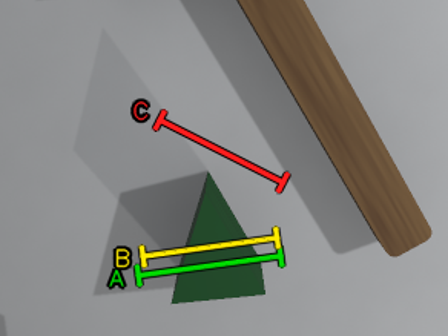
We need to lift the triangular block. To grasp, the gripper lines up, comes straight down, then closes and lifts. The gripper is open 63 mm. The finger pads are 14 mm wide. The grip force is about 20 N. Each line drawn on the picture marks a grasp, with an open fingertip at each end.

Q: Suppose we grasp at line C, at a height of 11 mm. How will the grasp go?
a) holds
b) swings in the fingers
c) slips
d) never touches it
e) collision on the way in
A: d
